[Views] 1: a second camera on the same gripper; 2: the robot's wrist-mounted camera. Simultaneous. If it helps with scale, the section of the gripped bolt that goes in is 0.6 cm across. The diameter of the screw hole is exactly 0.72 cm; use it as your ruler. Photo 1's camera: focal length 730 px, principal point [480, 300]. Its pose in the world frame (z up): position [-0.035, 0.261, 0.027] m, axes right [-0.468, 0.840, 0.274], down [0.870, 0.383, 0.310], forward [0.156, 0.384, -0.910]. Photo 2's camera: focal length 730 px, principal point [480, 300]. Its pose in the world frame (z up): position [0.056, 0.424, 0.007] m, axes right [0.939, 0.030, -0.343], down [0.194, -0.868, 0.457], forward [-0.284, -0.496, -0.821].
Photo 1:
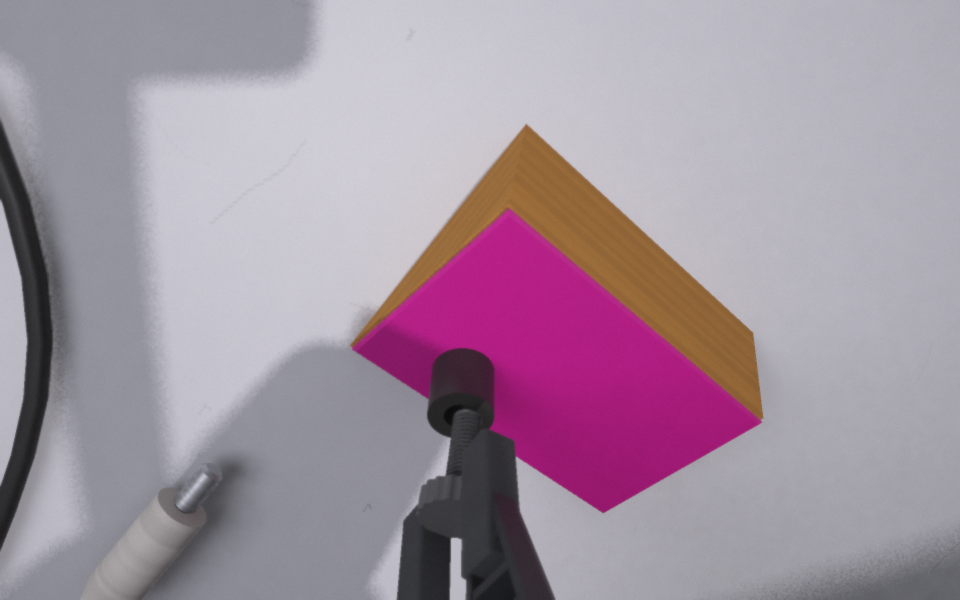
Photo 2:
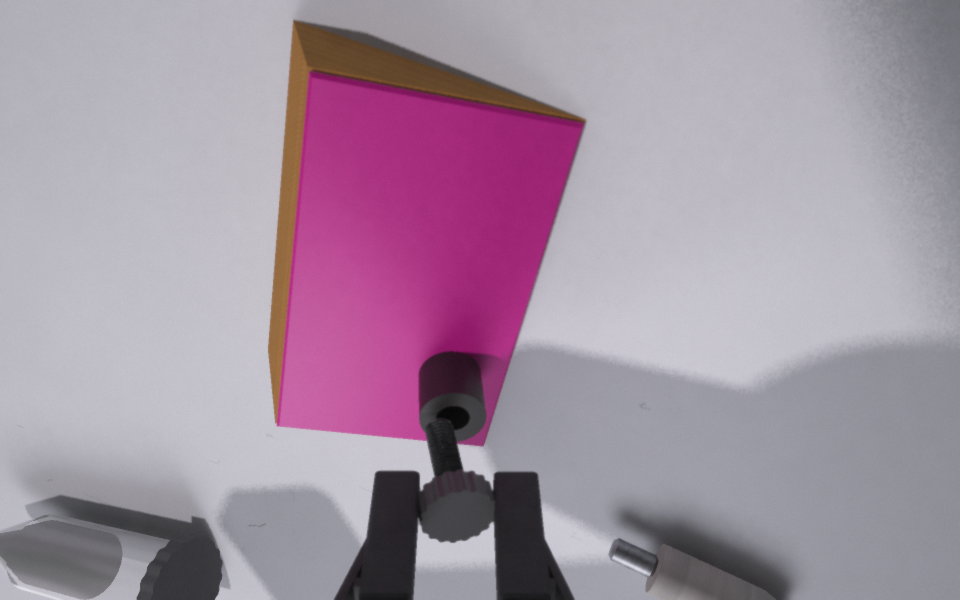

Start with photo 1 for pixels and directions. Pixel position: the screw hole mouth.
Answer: [460, 416]
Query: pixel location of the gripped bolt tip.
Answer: [467, 417]
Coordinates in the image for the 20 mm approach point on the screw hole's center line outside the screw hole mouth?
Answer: [456, 494]
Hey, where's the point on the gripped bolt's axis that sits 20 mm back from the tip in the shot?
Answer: [457, 504]
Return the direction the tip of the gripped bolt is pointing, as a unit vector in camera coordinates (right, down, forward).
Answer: [0.09, -0.69, 0.72]
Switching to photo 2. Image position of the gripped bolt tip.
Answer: [438, 428]
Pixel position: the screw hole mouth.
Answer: [452, 418]
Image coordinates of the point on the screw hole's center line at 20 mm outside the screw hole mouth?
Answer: [458, 492]
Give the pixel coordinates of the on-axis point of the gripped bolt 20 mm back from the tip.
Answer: [455, 503]
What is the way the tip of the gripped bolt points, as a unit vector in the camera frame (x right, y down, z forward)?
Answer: [-0.20, -0.56, 0.80]
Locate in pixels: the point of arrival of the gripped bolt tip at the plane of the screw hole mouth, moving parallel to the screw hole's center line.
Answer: [438, 418]
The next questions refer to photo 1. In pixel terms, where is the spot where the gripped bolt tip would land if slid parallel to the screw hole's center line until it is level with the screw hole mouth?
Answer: [468, 408]
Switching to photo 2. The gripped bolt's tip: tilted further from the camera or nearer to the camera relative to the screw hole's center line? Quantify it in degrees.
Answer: Nearer, 0.5°
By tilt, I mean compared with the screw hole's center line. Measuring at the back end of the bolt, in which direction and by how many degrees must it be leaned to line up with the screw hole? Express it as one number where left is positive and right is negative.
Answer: +7.1°
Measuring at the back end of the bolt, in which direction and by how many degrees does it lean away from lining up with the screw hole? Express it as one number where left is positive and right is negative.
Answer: -7.1°
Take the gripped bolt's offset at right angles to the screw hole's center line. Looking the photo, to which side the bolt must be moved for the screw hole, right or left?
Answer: Right
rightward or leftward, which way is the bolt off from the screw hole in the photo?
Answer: leftward
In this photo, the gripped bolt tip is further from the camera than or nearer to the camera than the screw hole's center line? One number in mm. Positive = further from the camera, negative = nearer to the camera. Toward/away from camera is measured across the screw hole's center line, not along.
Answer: -0.1
